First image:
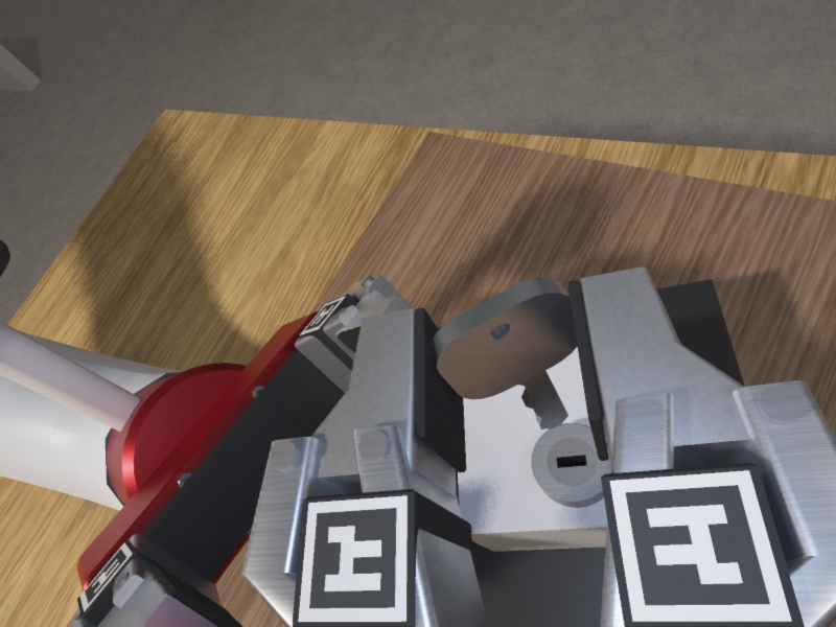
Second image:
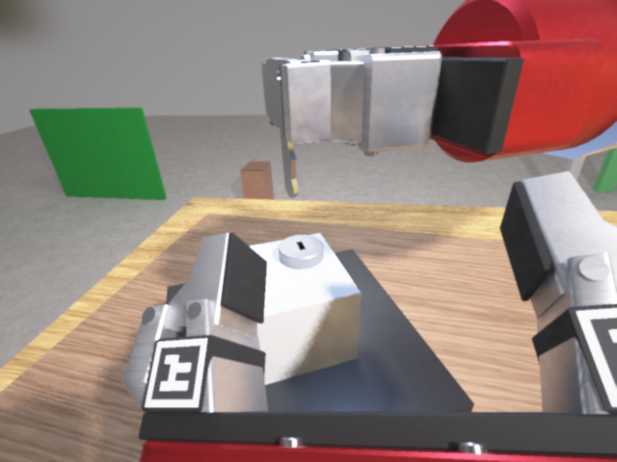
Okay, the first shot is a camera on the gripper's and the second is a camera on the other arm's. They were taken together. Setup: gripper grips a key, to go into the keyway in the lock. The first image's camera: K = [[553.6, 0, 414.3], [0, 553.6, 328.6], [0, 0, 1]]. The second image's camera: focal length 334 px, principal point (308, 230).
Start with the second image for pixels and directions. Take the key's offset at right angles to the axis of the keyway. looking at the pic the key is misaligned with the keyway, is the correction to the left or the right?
to the right
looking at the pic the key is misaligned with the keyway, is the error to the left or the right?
to the left
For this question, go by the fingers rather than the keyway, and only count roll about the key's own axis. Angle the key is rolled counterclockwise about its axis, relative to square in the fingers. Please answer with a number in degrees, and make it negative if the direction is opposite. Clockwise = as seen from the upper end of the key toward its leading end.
20
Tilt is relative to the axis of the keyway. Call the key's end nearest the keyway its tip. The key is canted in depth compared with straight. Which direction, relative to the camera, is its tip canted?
Away from the camera
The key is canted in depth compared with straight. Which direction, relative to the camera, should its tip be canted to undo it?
Toward the camera
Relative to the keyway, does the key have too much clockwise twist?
No.
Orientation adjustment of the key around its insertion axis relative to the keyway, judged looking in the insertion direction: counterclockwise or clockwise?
clockwise
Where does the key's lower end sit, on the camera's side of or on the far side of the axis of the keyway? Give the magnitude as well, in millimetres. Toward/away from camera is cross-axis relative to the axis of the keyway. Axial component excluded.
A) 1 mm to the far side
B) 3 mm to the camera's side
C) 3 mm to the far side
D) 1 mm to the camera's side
D
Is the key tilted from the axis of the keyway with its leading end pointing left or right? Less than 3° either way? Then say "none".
none
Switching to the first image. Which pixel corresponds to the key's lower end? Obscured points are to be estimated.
(554, 422)
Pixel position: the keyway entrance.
(571, 461)
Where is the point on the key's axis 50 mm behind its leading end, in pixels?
(496, 322)
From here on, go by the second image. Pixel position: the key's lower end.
(292, 196)
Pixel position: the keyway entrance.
(300, 245)
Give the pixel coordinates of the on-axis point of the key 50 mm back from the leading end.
(283, 72)
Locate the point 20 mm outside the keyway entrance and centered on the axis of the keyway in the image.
(298, 208)
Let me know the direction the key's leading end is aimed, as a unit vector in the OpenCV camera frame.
[0.04, 0.85, 0.53]
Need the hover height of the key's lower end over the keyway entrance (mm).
26 mm
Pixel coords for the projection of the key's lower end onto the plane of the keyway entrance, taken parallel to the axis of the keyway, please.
(295, 247)
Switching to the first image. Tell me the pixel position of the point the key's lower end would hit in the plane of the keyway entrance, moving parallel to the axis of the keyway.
(569, 452)
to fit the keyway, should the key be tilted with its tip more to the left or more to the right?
left
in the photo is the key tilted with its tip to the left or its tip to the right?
right
